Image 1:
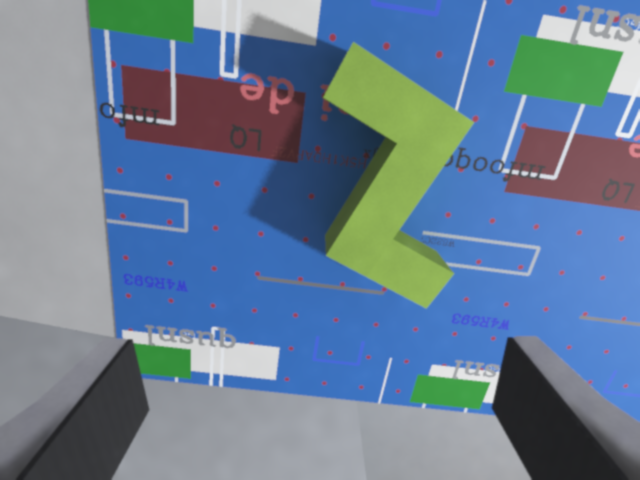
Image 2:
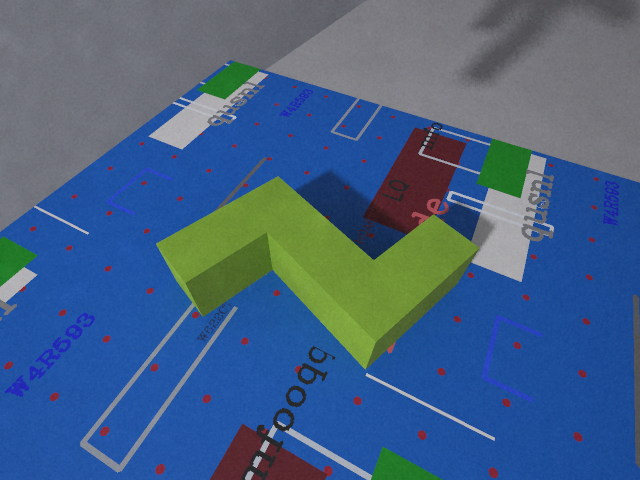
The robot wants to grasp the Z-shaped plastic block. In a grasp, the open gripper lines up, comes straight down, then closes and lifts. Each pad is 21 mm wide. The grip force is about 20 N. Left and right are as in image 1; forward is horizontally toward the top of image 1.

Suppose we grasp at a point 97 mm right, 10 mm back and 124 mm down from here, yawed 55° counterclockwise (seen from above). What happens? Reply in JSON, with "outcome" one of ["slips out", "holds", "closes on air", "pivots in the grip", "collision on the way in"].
{"outcome": "collision on the way in"}
